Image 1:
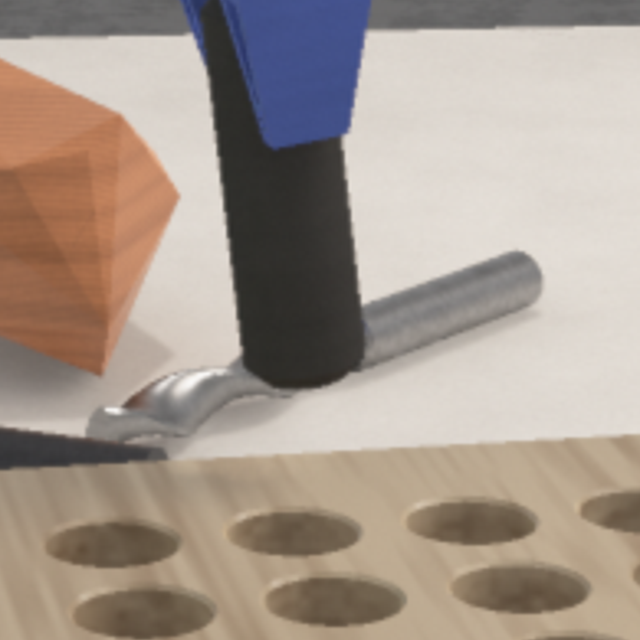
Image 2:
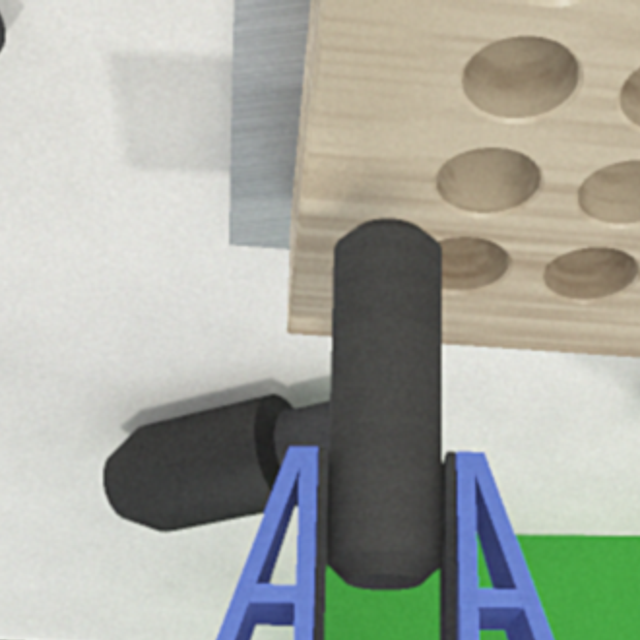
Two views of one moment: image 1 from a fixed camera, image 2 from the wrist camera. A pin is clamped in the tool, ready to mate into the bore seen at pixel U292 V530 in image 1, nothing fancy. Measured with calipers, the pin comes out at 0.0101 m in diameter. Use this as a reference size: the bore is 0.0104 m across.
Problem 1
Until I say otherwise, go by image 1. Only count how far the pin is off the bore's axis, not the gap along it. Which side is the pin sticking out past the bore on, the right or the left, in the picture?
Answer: right

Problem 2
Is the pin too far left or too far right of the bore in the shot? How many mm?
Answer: Right, 1 mm

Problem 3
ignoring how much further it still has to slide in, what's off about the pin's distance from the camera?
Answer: it's too far

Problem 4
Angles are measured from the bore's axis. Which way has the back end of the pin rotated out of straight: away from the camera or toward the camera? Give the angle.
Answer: Toward the camera, 2°

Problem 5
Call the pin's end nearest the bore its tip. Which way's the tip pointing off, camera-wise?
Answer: Away from the camera.

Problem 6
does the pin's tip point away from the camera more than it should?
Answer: yes

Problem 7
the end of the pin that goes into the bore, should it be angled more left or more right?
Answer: left

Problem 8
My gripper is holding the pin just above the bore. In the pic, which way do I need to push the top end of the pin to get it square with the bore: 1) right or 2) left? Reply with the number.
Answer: 1
